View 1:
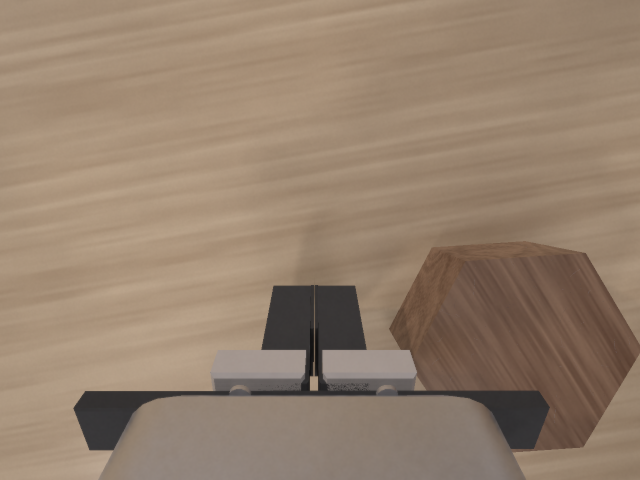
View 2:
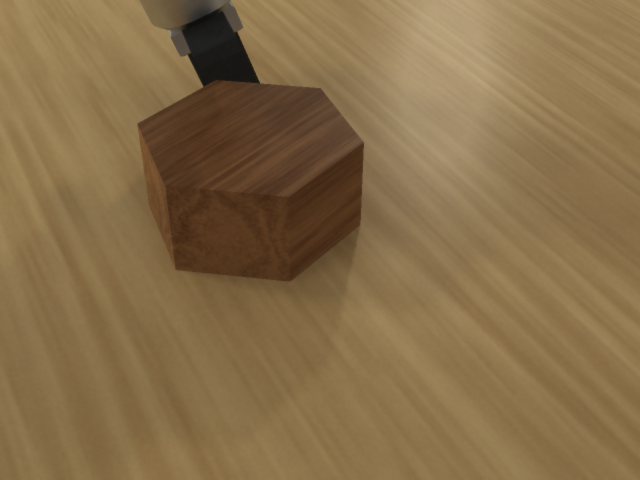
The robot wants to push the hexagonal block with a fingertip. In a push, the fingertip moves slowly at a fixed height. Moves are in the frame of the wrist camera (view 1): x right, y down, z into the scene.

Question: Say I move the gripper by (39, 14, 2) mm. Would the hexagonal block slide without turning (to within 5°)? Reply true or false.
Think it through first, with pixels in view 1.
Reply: The push goes from (314, 307) to (420, 344).
In view 1, it goes mostly right.
The center of mass is at (500, 337). Projected to the push's height, it's at (493, 332).
The push's line passes below the center of mass.
Pushing right, below the center of mass, turns it counterclockwise.
Answer: false

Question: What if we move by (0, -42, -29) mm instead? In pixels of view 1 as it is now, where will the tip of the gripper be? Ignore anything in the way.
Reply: (312, 180)

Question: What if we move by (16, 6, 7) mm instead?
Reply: (356, 320)

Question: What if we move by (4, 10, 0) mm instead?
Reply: (325, 333)
